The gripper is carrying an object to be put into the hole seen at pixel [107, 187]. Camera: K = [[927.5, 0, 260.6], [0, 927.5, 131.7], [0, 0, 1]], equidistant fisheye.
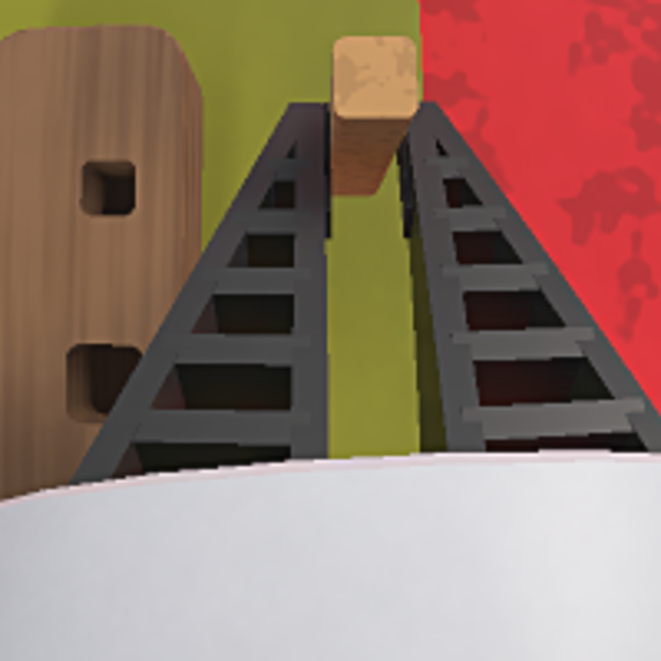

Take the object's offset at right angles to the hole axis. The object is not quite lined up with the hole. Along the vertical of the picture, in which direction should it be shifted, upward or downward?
Downward
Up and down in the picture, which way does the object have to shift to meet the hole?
Down
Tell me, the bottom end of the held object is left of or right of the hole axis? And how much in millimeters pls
Right, 35 mm
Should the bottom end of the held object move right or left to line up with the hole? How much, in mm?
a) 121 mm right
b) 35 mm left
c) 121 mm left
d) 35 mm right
b
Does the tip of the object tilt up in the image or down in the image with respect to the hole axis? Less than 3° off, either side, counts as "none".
none
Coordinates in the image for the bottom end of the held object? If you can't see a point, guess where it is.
(352, 170)
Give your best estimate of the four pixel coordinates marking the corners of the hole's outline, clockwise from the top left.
(81, 159), (136, 159), (135, 216), (79, 215)
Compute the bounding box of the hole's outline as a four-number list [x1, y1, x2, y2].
[79, 159, 136, 216]
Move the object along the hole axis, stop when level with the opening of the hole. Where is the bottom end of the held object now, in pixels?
(351, 173)
